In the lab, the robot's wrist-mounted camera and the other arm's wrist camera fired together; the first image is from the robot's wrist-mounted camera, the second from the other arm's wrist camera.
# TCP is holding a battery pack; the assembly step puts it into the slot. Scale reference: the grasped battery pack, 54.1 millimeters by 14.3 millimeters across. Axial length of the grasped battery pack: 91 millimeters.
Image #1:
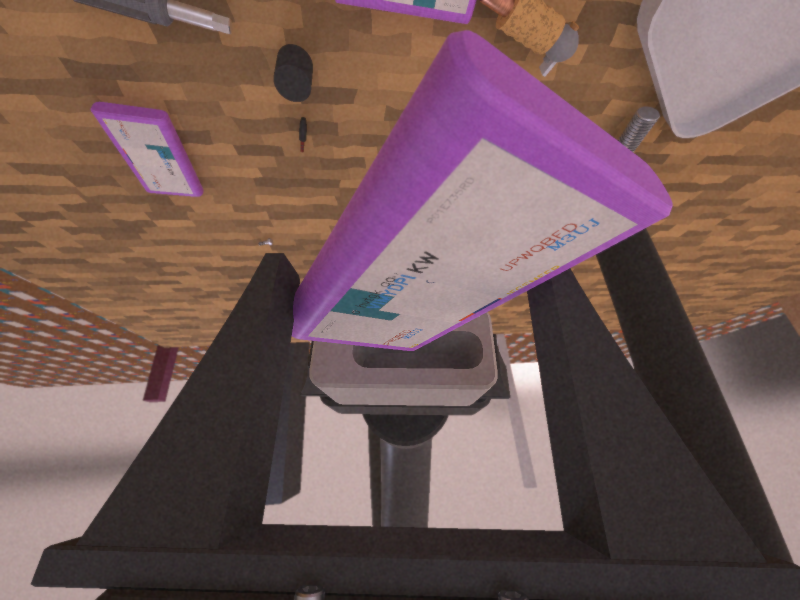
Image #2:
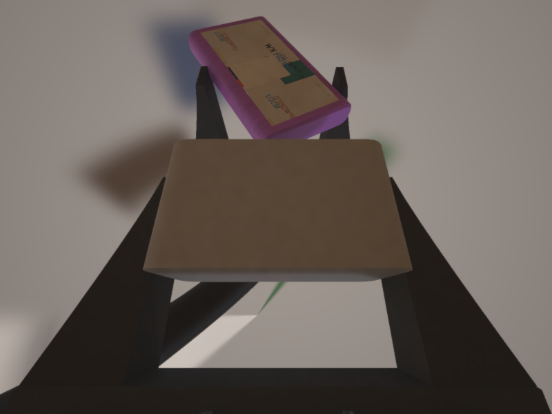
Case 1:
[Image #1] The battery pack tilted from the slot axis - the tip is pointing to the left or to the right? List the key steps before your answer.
Tip at (358,328)
50 mm back along its center line: (437,262)
If it were straight, that would be at (328,250)
The difference has a component of 105.6 px to the right
At about 4.09 px/mm, that's 105.6 / 4.09 = 25.8 mm
Its back end leans asin(25.8 / 50) = 31° that way, so its tip points to the left
=> Left

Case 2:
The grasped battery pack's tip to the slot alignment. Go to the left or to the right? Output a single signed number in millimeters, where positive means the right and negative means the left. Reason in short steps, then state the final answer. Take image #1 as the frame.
Tip at (358,328), slot at (417,349)
Gap along the axis ≈ 23.3 mm
Pushed straight in, it lands at (366,347)
Its miss has a component of 50.9 px to the left
Scale that way ≈ 2.28 px/mm
Offset = 50.9 / 2.28 = 22.3 mm
=> 22.3

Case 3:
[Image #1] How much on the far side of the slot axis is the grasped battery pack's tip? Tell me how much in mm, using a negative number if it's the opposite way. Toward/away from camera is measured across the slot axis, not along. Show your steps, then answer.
Image #1: tip at (358,328), slot at (417,349)
Image #2: tip at (310,130), slot at (263,169)
Let g be the gap along the axis, d the offset away from image #1's camera, and s the offset to the right in image #1
s ≈ -22.3 mm
In image #1 it looks 5.5 mm out along the axis: 0.31 g + 0.92 d + 0.24 s = 5.5
In image #2 it looks 20.5 mm out along the axis: 0.83 g + 0.56 d + 0.05 s = 20.5
Solving: g = 23.4 mm, d = 3.9 mm
=> 3.9

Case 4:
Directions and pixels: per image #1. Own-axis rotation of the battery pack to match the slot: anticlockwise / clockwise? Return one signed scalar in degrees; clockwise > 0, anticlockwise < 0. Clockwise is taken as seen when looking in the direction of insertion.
5

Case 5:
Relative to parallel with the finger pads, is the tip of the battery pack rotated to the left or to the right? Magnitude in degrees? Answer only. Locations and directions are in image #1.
Left, 32 degrees

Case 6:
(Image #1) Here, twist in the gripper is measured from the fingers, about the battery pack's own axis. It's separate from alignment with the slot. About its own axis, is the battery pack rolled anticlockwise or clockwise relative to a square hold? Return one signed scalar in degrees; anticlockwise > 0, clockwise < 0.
6
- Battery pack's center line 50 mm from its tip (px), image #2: (261,72)
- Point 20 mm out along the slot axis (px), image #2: (265,135)
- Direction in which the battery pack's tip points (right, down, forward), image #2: [0.52, 0.79, -0.34]
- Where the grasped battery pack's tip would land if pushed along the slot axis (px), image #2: (313,169)
